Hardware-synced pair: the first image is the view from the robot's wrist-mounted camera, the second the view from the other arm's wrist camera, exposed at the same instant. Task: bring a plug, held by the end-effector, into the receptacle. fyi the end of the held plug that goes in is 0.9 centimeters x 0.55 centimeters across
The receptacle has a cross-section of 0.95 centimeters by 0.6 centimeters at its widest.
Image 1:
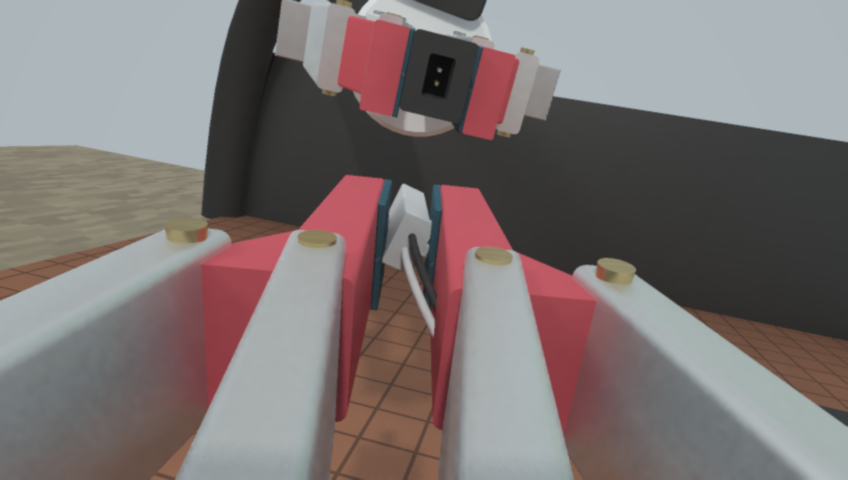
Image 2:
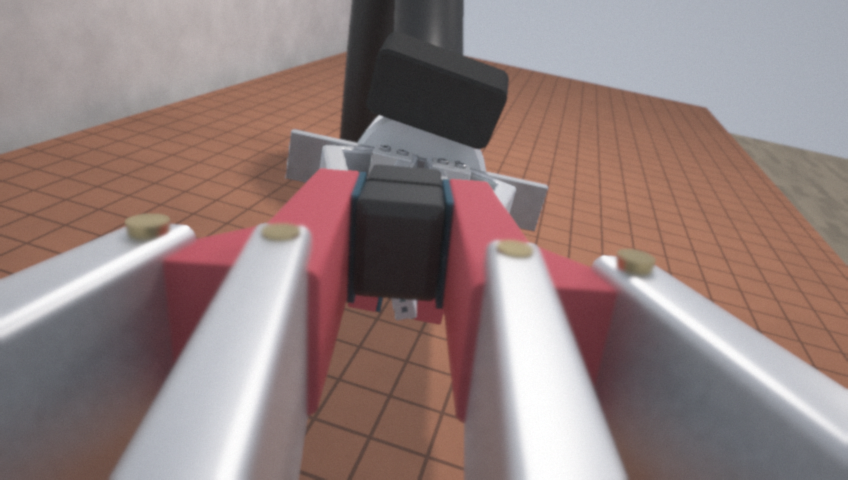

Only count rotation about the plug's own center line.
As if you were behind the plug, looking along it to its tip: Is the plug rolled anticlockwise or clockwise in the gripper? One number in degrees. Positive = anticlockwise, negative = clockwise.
-21

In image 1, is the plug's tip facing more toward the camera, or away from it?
away

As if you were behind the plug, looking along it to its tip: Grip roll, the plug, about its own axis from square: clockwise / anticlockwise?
clockwise

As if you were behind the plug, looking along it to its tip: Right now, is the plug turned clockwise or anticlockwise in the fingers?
clockwise
